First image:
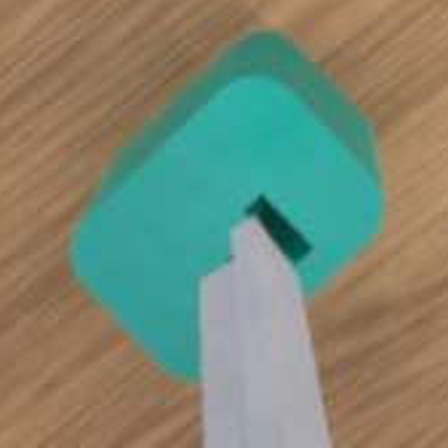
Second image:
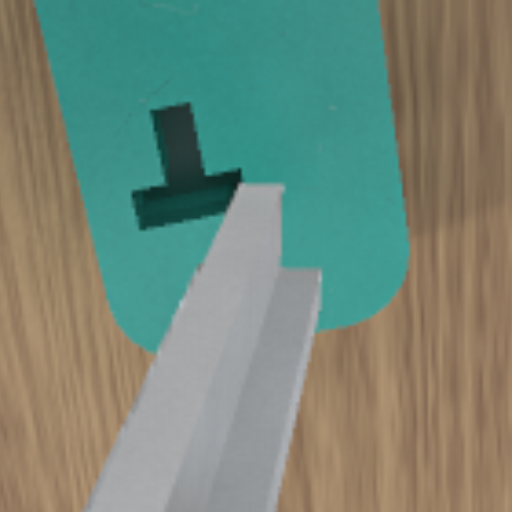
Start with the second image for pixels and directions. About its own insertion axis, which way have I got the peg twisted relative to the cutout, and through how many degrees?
Clockwise, through 11.5 degrees.
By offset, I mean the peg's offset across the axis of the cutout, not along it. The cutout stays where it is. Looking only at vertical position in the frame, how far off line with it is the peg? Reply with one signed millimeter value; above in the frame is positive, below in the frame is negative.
-5 mm
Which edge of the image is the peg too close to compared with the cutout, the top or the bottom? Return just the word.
bottom
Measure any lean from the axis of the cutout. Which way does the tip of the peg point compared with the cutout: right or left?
Right
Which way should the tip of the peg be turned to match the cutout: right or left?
Left
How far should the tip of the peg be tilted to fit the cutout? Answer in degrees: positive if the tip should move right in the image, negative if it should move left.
-9.1°
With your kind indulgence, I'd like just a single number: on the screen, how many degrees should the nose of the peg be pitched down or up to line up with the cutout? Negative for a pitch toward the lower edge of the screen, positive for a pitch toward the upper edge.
-4.3°
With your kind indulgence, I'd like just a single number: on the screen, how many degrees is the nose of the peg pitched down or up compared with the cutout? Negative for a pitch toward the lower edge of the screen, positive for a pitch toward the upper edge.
+4.3°
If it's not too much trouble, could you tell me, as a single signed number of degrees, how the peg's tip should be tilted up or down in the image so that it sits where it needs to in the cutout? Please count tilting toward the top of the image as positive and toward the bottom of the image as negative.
-4.3°
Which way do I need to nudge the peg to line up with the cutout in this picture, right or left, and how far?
Left, 11 mm
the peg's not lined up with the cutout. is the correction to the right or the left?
to the left
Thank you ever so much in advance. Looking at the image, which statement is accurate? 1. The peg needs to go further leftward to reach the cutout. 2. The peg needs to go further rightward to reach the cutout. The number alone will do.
1
